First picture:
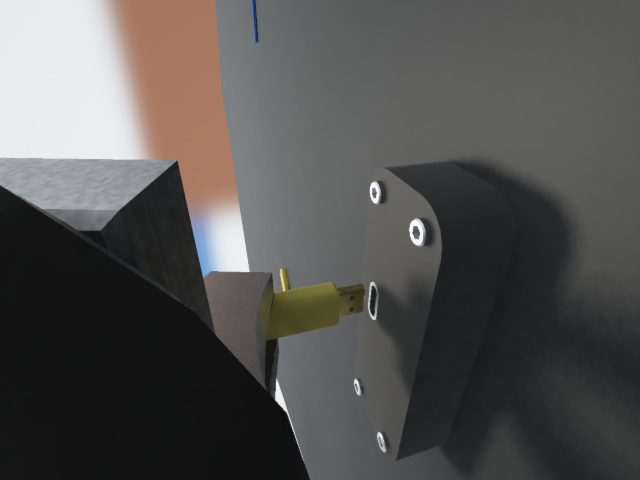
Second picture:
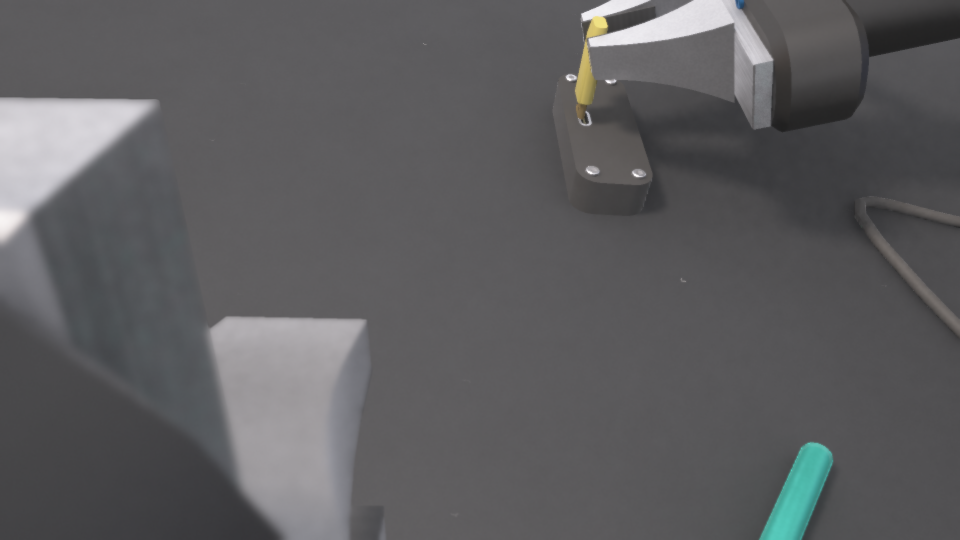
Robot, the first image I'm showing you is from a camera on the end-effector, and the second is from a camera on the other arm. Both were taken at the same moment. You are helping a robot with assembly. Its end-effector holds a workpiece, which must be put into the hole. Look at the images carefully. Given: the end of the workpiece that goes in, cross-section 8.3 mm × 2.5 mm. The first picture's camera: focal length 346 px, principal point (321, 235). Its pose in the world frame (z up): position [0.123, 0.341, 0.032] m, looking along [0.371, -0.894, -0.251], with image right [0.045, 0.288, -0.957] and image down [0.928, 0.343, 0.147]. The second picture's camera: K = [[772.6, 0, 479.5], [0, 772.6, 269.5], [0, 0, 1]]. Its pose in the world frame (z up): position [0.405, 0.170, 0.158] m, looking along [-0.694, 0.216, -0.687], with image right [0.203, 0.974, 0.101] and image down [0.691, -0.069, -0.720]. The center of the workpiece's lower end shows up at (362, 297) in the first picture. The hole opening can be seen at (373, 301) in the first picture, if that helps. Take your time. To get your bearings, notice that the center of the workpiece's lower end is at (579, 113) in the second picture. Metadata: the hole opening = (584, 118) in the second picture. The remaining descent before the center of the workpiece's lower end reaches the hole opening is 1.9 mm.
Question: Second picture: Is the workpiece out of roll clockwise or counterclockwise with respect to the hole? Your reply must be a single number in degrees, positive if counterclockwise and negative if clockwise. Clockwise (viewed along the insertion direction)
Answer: 0
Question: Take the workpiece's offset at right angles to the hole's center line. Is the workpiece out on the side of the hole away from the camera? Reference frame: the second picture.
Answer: No
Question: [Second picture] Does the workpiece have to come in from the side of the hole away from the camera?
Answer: No
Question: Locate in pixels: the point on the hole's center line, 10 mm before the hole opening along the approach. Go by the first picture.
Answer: (333, 309)
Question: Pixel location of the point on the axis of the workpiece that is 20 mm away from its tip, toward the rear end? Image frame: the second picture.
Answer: (590, 66)
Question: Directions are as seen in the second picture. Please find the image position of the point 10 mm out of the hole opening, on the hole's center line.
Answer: (589, 95)
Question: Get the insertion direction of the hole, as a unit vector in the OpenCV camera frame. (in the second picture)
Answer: [-0.10, 0.72, 0.69]
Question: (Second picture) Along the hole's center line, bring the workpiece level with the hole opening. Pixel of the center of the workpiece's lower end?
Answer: (578, 117)
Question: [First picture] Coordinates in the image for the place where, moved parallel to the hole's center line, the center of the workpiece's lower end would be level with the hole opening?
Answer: (369, 296)
